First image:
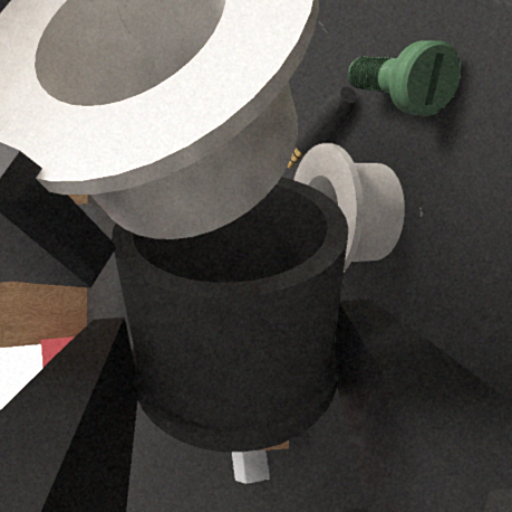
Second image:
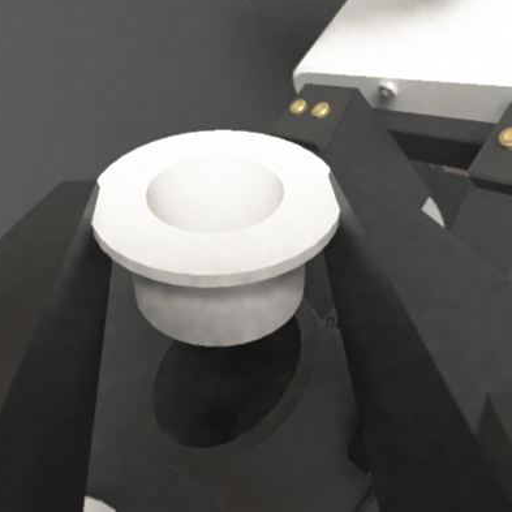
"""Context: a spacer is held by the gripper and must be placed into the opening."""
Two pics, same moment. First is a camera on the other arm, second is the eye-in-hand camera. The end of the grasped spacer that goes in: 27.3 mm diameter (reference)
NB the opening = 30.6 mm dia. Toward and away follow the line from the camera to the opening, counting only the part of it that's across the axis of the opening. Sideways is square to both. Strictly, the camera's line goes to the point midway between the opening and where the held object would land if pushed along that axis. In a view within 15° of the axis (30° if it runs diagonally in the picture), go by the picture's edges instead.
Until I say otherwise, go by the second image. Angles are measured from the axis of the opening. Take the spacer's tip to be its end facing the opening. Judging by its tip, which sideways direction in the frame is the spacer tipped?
Left
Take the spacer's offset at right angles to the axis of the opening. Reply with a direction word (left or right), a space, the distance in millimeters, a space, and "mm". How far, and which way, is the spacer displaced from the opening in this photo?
right 8.5 mm
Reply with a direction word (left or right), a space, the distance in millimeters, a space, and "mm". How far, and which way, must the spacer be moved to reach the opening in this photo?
left 8.5 mm
